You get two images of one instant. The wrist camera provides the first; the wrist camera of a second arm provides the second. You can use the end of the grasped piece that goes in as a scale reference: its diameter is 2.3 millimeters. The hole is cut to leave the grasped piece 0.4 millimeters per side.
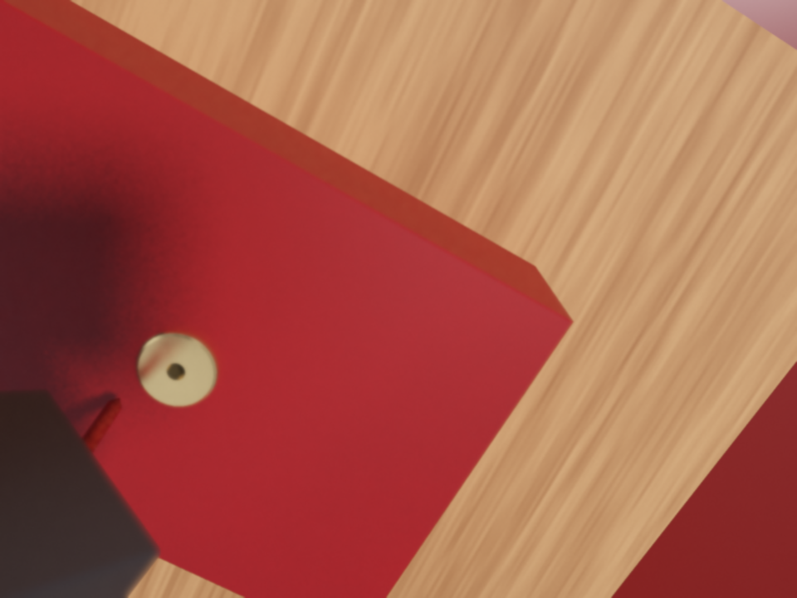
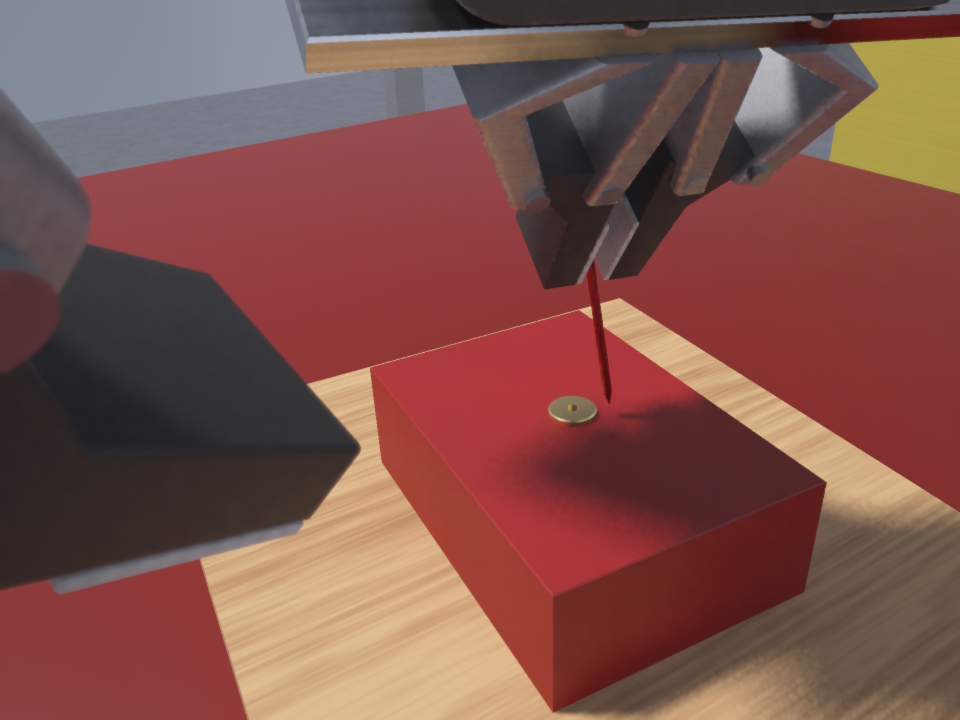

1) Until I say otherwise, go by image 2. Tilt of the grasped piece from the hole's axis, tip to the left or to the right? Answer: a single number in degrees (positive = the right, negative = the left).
+8

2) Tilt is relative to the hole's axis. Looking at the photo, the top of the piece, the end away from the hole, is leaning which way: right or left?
left

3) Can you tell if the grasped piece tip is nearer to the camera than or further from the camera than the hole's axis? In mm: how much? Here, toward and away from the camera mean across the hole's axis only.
0.5 mm nearer

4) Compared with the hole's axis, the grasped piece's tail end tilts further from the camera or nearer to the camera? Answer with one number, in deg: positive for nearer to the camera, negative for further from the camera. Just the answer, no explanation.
+1
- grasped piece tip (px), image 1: (119, 398)
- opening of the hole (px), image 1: (175, 371)
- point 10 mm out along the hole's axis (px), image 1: (156, 398)
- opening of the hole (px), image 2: (572, 407)
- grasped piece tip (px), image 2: (609, 403)
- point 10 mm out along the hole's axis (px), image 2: (573, 374)
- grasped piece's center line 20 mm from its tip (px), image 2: (599, 335)
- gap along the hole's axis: 2.0 mm
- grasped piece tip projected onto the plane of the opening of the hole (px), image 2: (608, 410)
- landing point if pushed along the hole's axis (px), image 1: (123, 393)

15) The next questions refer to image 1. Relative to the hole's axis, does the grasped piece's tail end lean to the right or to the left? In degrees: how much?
7° right

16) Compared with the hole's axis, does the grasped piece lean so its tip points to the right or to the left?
left

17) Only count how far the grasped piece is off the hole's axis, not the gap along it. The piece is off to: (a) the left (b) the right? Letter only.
a

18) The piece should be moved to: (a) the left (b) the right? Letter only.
b

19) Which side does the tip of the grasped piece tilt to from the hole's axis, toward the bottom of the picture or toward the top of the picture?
down

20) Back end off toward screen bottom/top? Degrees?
Toward screen top, 5°

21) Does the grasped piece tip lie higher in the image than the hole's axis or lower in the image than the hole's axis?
lower

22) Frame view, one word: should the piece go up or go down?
up
